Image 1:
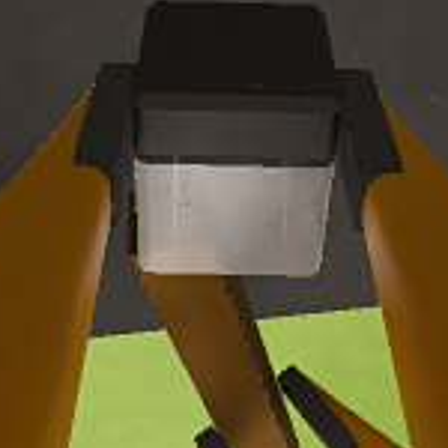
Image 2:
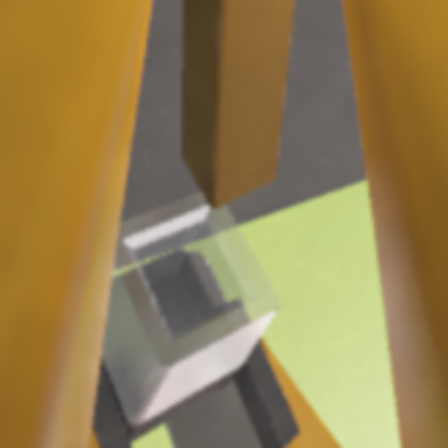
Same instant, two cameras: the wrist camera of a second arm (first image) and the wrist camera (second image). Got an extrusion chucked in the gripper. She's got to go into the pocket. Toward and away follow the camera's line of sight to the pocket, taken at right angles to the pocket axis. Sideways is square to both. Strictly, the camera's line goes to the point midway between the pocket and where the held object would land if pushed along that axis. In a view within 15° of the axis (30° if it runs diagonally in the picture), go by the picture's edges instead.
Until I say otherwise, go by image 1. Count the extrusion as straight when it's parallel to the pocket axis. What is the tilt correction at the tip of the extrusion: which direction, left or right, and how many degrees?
Right, 14°

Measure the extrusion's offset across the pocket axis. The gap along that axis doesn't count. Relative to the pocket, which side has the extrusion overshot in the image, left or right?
Left

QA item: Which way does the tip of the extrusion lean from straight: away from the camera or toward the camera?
The tip leans 9° toward the camera.

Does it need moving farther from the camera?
No.

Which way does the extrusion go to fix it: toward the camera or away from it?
Toward the camera, 11 mm.

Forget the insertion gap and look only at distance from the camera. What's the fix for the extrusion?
Move it toward the camera.
